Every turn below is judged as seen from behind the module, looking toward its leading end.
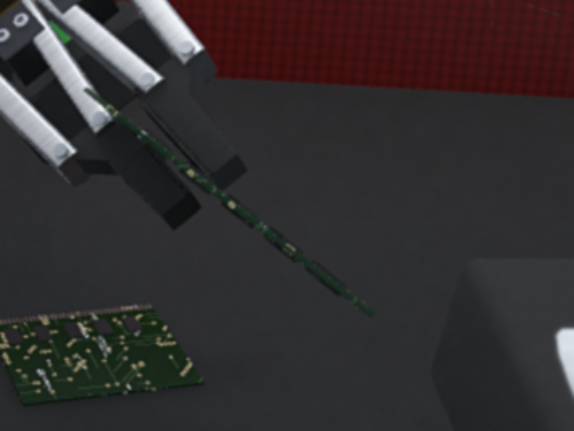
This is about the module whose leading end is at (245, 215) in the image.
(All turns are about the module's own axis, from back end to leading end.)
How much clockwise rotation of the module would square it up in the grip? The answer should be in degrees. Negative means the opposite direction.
-13

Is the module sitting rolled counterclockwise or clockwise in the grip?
Clockwise
